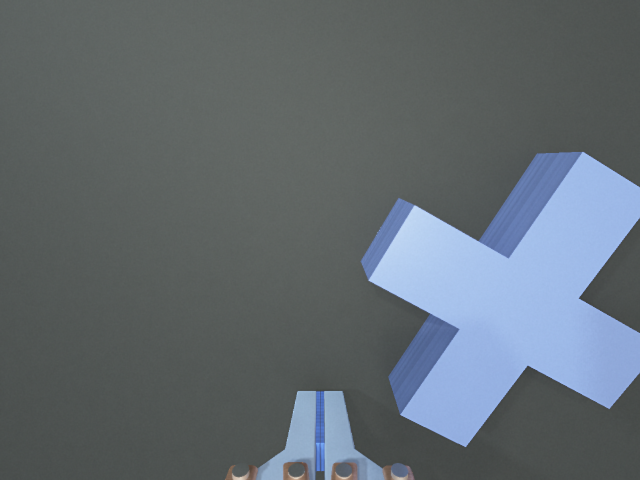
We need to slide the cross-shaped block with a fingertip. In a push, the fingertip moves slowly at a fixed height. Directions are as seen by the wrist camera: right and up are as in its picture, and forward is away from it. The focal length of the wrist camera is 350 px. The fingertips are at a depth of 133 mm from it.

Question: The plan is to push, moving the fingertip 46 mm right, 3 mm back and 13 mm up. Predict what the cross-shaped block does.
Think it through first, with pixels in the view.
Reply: The push goes from (320, 403) to (443, 372).
In the view, it goes mostly right.
The center of mass is at (501, 300). Projected to the push's height, it's at (497, 297).
The push's line passes below the center of mass.
Pushing right, below the center of mass, turns it counterclockwise.
Answer: It slides, and turns counterclockwise by about 20° (seen from above).

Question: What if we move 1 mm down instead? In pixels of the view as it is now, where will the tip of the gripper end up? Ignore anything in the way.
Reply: (320, 405)
